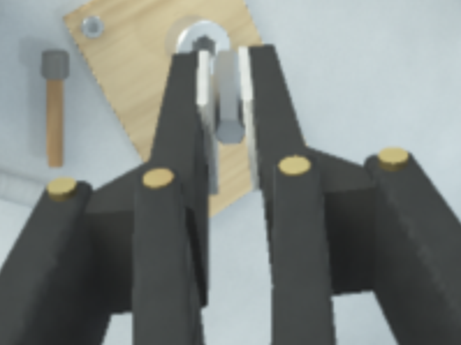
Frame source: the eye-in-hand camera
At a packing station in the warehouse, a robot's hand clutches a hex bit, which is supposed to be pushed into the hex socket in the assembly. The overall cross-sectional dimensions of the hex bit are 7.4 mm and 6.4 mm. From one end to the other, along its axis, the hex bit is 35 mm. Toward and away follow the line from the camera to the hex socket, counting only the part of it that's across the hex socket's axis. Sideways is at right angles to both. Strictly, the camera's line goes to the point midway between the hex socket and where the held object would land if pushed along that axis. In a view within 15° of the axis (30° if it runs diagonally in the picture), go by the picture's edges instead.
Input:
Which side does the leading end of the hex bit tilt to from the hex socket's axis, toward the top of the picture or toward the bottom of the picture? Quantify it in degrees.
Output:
Up, 21°
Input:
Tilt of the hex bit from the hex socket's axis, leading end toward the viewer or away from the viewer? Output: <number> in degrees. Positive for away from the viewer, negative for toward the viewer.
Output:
15
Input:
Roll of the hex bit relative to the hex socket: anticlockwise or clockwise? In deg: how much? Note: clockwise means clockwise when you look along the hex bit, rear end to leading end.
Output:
Clockwise, 18°
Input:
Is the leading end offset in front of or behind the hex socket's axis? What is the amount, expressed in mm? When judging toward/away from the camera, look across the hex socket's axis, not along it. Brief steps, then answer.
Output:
Leading end at [227, 60], hex socket at [204, 50]
Gap along the axis ≈ 13.1 mm
Pushed straight in, it lands at [206, 48]
Its miss has a component of 1.2 px away from the viewer
Scale that way ≈ 3.34 px/mm
Offset = 1.2 / 3.34 = 0.4 mm
Answer: Behind, 0.4 mm
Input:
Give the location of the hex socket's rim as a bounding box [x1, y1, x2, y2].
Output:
[192, 36, 216, 63]
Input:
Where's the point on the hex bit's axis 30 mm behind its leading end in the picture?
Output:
[229, 119]
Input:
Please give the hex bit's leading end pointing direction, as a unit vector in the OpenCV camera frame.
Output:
[-0.05, -0.43, 0.90]
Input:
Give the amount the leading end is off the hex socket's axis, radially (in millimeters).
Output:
0.7 mm
